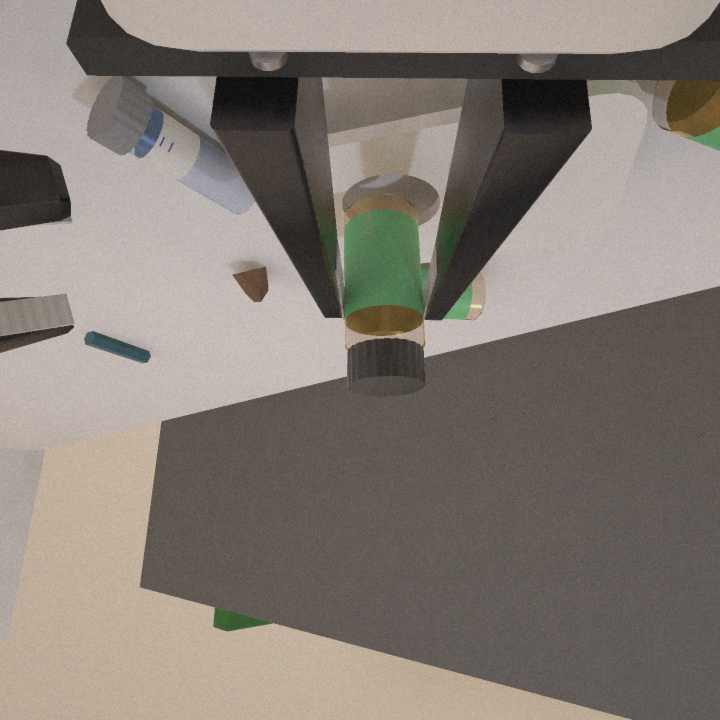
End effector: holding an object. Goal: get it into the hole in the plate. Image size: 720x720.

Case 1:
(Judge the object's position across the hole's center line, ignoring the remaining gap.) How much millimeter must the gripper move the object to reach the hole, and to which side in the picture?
3.8 mm to the right
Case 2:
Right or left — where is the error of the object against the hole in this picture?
Left
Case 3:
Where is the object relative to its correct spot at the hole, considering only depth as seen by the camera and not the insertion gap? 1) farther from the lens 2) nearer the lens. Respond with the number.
1
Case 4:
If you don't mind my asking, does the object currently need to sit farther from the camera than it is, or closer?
closer
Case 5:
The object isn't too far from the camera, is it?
Yes, it is.
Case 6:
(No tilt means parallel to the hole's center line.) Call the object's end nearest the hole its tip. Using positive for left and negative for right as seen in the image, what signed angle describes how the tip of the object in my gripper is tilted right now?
2°
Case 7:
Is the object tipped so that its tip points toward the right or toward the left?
Its tip points toward the left.
